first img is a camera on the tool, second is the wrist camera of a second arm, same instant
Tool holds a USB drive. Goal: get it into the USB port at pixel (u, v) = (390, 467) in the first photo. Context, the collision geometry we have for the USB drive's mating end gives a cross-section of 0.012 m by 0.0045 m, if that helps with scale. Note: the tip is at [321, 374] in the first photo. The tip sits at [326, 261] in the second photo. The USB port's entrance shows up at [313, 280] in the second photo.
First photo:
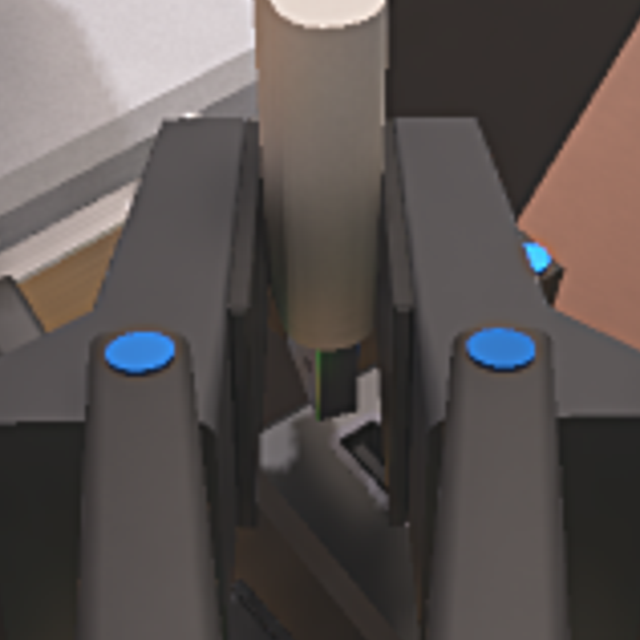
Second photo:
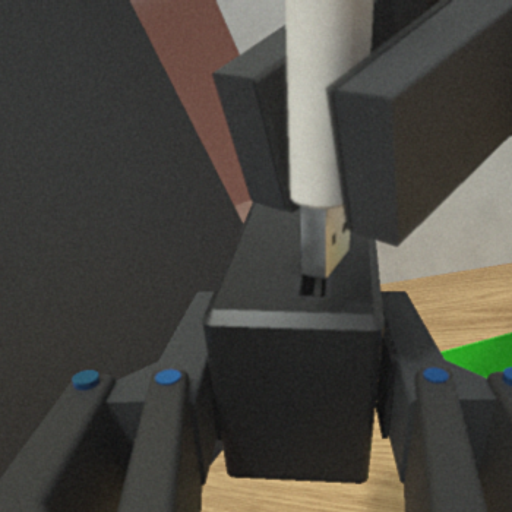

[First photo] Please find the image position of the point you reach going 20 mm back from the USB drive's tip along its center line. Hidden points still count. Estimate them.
[320, 243]
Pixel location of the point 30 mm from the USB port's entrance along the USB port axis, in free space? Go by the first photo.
[400, 278]
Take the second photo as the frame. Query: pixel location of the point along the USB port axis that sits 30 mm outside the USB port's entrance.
[313, 118]
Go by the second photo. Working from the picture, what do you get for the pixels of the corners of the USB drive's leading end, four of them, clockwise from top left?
[326, 245], [349, 249], [325, 279], [300, 274]
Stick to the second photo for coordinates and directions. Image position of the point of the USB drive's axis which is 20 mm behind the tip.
[328, 141]
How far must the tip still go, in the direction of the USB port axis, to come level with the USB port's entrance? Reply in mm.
8.8 mm
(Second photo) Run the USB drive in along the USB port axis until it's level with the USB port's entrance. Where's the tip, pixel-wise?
[325, 304]
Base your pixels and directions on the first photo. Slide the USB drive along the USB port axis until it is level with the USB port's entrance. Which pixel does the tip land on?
[322, 424]
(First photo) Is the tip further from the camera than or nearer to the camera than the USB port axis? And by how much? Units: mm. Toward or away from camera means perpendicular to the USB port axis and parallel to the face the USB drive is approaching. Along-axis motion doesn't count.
5.5 mm further
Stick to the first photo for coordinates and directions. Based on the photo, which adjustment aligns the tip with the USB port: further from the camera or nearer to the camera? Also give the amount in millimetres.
5.5 mm nearer
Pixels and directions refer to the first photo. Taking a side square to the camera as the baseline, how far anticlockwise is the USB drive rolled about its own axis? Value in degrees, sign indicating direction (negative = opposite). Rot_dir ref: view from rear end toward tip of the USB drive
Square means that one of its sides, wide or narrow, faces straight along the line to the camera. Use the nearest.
17
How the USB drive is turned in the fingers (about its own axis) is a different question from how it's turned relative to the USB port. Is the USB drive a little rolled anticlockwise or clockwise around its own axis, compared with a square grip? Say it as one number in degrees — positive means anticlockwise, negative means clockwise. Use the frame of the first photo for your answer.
17
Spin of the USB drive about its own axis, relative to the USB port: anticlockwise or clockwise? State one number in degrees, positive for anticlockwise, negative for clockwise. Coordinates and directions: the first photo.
-19
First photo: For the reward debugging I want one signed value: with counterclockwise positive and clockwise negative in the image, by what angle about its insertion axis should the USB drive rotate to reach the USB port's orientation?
19°
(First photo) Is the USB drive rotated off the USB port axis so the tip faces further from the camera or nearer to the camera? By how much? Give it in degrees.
0°
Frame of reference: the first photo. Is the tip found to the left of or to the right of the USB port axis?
Left
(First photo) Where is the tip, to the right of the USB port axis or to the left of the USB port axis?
Left
